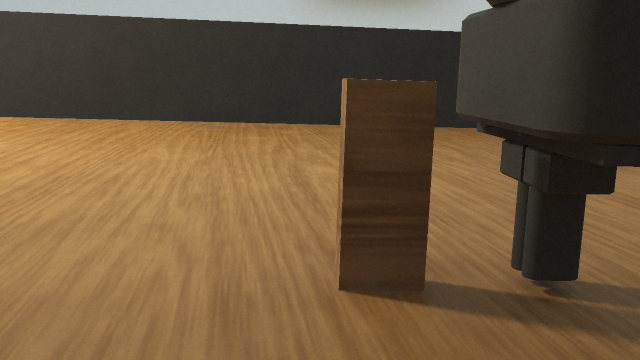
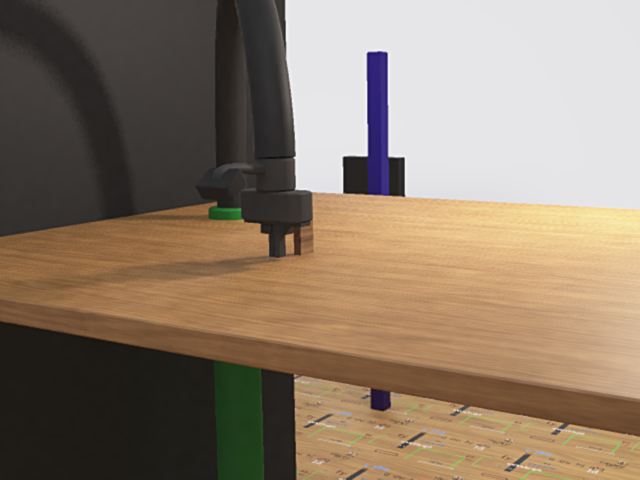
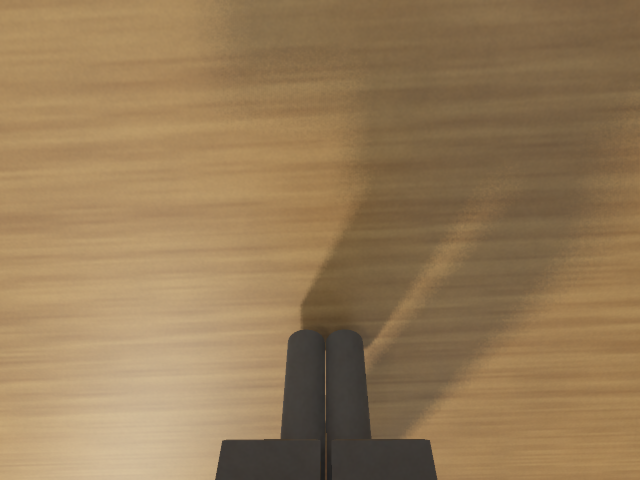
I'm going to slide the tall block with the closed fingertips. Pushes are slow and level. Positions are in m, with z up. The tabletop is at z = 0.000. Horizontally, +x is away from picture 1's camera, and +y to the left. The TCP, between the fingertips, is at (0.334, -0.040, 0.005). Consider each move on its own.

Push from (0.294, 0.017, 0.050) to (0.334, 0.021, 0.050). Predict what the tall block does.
It starts to tip over.

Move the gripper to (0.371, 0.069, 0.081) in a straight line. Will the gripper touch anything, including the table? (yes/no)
yes

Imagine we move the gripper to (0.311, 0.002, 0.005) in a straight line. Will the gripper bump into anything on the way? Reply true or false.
true

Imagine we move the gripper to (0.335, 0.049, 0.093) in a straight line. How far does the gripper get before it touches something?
About 0.049 m
